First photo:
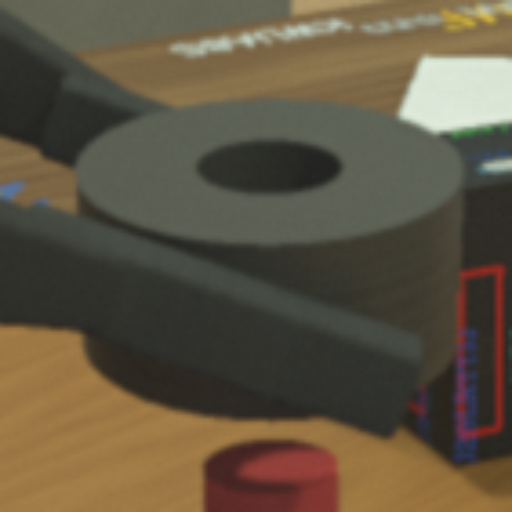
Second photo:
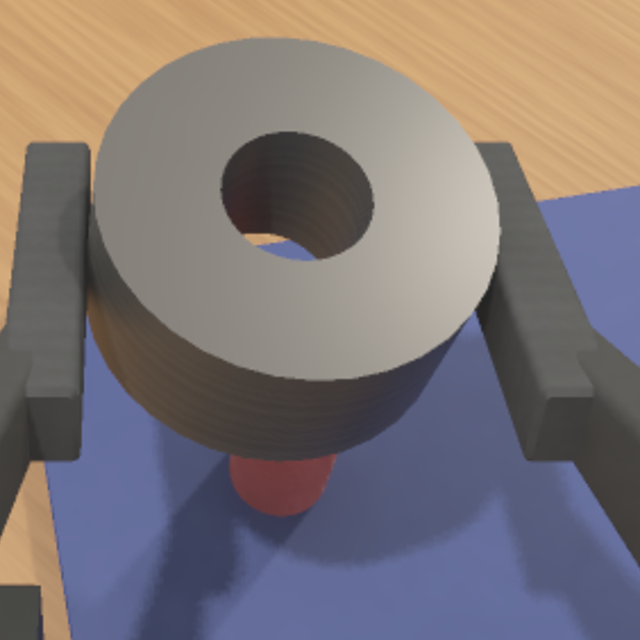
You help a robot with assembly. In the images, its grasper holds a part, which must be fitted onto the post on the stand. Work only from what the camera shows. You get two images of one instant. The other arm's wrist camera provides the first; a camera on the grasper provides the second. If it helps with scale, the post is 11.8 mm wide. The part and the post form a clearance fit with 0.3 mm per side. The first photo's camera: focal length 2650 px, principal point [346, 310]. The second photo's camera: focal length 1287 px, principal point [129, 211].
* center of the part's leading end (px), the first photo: [270, 336]
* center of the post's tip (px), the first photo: [270, 465]
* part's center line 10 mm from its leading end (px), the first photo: [270, 231]
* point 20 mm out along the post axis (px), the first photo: [265, 248]
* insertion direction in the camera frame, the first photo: [0.01, 0.94, 0.35]
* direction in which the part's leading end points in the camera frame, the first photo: [-0.01, 0.91, 0.42]
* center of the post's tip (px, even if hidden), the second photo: [312, 342]
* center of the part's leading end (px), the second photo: [264, 291]
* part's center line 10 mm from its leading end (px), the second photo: [284, 233]
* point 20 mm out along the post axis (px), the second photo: [341, 236]
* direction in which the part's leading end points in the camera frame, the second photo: [-0.08, 0.54, 0.84]
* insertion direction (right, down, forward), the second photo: [0.00, 0.53, 0.85]
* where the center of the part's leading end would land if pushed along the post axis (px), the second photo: [255, 339]
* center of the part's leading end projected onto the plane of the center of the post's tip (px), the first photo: [273, 440]

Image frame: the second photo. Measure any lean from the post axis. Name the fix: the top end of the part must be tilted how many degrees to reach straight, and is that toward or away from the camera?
2 degrees toward the camera

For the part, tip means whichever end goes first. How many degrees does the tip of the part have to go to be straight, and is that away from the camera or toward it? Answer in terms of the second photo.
2°, away from the camera

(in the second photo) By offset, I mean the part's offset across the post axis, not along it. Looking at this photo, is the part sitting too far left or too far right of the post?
It's sitting too far left.

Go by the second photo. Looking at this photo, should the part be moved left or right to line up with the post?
It should be moved right.
